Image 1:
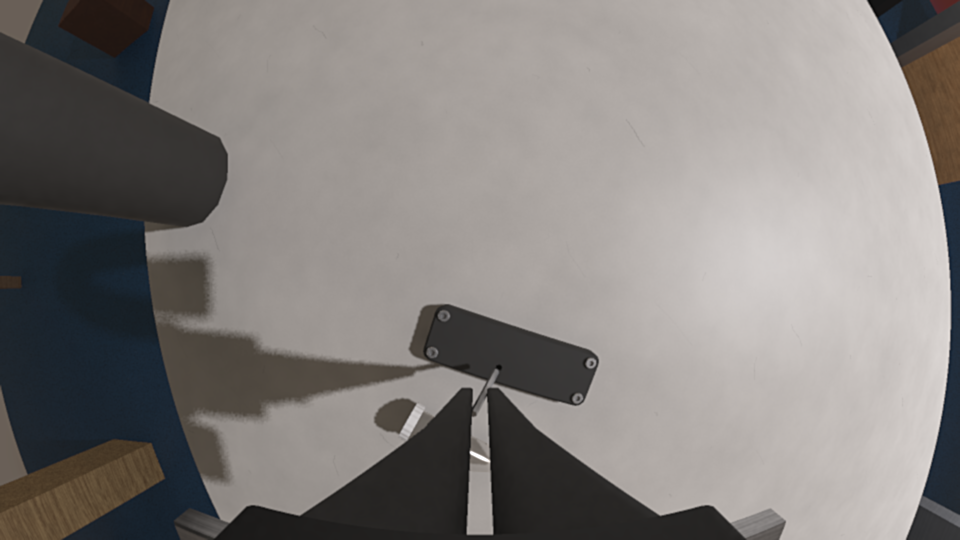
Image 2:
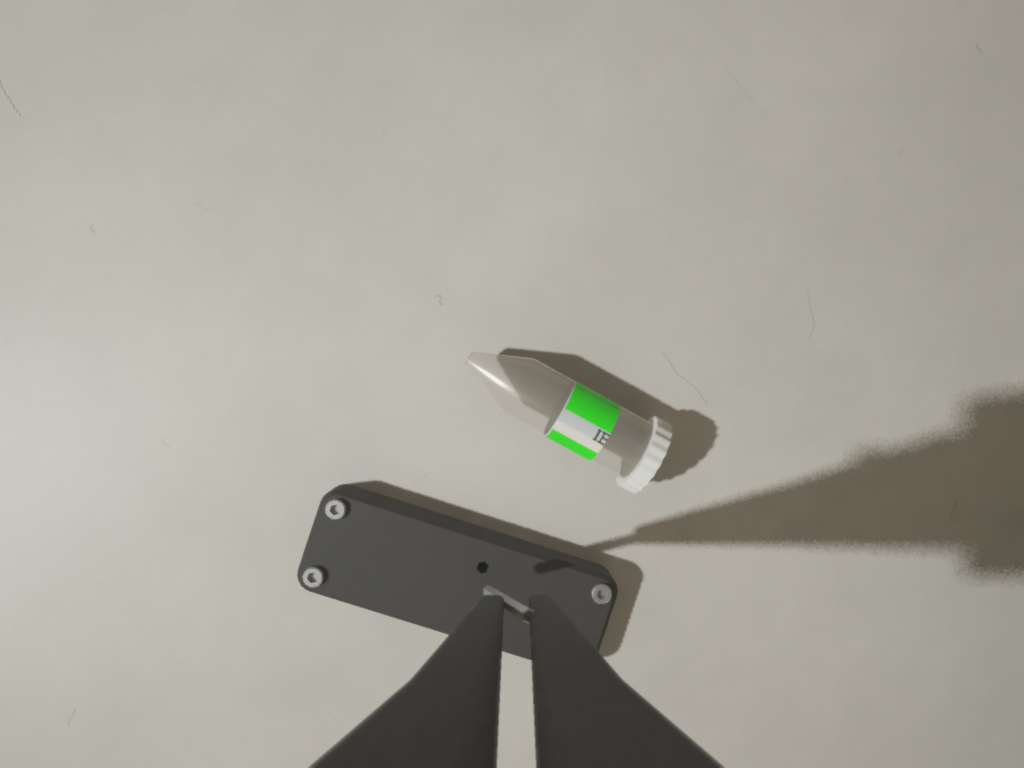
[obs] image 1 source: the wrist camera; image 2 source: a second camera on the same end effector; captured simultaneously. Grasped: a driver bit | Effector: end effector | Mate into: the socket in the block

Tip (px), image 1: [495, 371]
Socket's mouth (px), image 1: [498, 367]
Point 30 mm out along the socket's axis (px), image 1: [499, 383]
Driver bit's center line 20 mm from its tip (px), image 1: [486, 389]
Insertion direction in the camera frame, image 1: [0.04, 0.01, 1.00]
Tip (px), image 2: [488, 590]
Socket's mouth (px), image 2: [482, 567]
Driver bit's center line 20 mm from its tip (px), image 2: [505, 601]
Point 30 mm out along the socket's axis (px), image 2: [481, 601]
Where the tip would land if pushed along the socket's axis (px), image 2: [488, 574]
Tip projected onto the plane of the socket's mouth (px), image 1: [495, 364]
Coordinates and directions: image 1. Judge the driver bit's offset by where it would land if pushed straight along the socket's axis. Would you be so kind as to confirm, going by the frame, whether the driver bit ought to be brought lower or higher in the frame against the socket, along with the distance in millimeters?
Lower, 2.0 mm
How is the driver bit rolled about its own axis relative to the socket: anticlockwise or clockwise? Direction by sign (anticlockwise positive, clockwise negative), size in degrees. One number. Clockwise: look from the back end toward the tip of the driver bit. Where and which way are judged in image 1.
18.3
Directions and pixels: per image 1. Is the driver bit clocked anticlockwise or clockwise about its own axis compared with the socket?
Anticlockwise
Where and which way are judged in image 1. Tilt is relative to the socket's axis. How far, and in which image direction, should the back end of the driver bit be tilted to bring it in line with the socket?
12.3° to the right
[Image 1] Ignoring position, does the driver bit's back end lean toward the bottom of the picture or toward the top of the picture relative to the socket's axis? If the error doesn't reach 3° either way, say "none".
Down
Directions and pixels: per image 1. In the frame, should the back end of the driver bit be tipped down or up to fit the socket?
up
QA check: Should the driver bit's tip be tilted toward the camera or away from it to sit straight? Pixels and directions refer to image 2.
The tip should be tilted 10.8° toward the camera.
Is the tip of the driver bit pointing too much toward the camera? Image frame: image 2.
No
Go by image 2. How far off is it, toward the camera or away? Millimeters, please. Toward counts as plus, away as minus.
-2.0 mm
